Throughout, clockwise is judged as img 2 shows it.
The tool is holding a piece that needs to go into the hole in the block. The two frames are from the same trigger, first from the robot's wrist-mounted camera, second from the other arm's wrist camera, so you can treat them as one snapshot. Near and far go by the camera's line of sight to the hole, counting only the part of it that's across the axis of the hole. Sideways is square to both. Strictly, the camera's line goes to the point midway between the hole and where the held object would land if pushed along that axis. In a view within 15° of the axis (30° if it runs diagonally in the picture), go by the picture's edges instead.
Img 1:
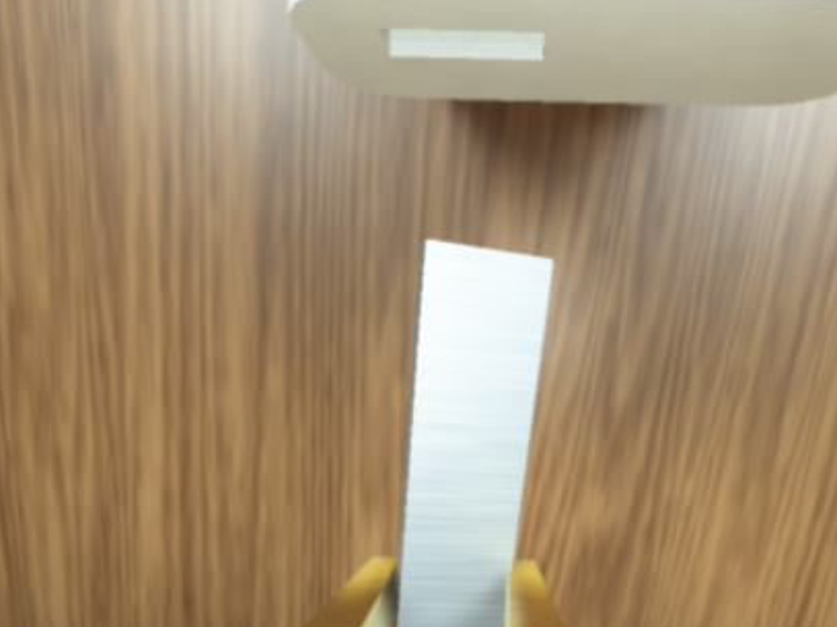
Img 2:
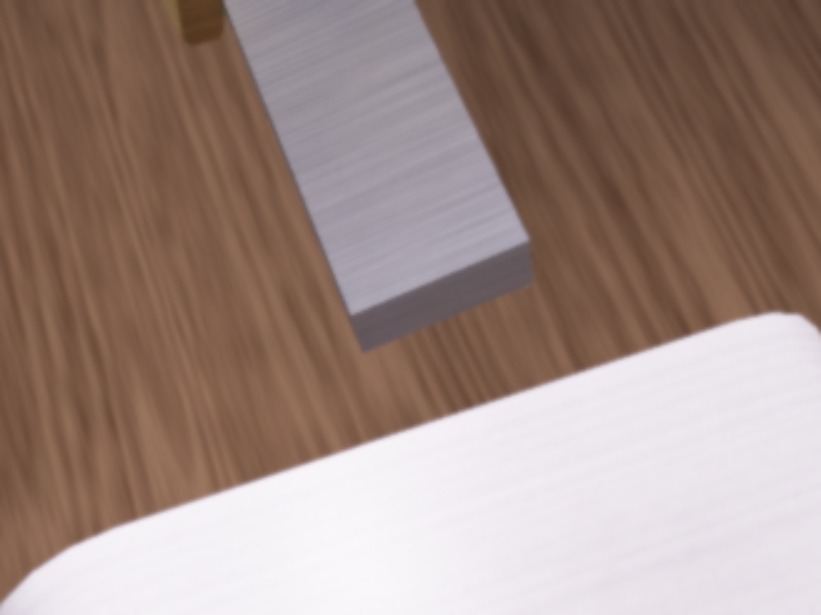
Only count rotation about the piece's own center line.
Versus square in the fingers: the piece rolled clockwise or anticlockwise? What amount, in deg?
15.7° anticlockwise
